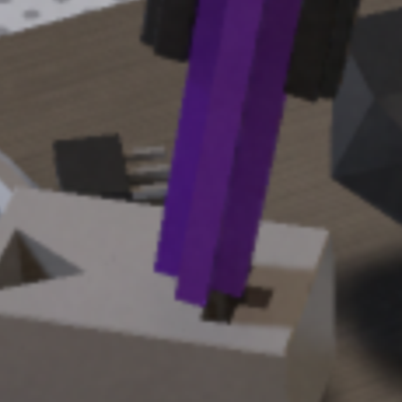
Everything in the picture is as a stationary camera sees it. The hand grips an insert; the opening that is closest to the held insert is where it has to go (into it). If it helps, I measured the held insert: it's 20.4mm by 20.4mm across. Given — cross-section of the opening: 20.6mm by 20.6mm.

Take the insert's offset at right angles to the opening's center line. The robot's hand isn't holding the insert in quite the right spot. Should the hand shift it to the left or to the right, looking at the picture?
It should shift it to the right.
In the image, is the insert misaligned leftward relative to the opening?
Yes
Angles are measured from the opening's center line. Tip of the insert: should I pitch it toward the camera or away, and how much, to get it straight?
Toward, 3°
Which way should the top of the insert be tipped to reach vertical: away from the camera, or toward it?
away
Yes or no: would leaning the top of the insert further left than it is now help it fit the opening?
yes
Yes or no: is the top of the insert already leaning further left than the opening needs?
no
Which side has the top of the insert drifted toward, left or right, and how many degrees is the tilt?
Right, 11°
